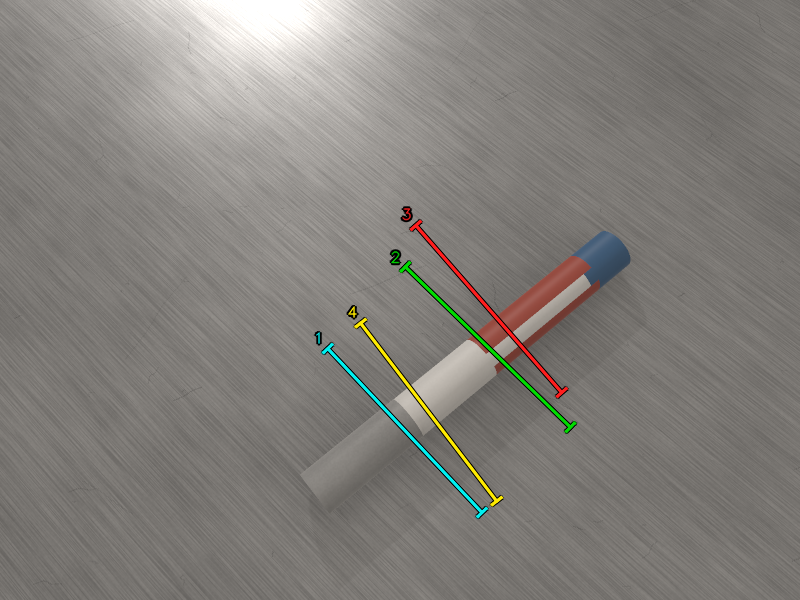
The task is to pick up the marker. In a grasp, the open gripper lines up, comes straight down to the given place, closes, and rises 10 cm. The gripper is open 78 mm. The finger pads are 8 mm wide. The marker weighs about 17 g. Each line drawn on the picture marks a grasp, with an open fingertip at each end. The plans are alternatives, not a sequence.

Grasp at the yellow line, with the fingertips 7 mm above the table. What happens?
It's held firmly, and lifts cleanly.

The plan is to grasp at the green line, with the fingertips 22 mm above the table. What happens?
The fingers miss it, and close on air.

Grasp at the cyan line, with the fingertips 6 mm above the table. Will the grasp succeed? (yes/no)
yes
